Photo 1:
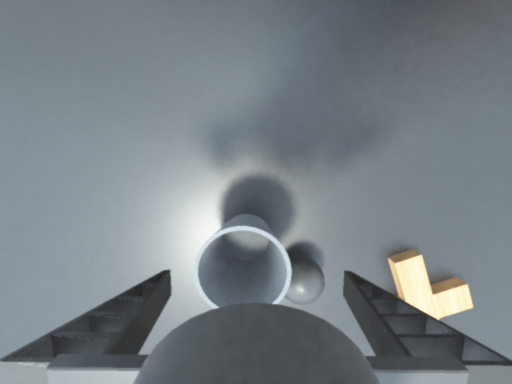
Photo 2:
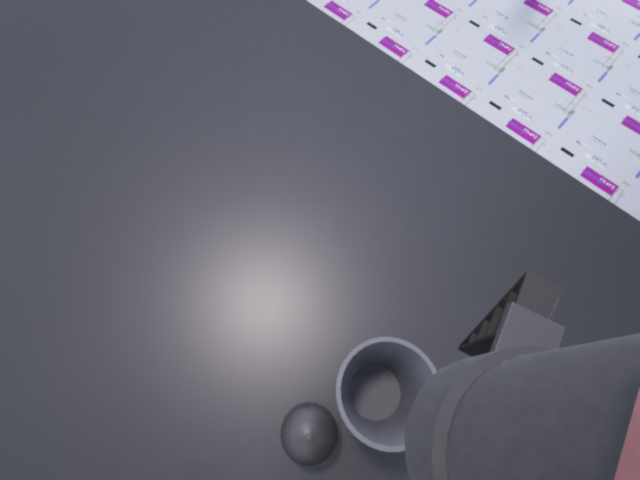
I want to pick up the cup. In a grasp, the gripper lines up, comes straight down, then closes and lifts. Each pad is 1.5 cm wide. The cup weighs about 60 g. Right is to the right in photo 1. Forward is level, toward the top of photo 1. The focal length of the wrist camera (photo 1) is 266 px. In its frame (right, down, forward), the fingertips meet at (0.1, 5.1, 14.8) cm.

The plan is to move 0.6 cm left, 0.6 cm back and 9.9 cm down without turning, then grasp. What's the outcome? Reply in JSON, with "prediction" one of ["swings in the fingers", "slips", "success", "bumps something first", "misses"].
{"prediction": "success"}

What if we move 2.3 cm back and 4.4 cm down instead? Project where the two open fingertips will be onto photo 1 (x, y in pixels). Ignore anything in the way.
(191, 280) and (322, 281)

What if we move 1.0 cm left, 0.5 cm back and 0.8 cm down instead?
(158, 283) and (320, 284)

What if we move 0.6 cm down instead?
(174, 277) and (340, 277)

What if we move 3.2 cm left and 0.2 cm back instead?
(114, 285) and (285, 286)

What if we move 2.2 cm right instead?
(210, 282) and (383, 283)

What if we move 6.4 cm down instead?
(196, 241) and (317, 242)

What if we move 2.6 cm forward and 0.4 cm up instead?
(166, 239) and (348, 239)

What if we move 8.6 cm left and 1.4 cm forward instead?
(13, 257) and (187, 258)
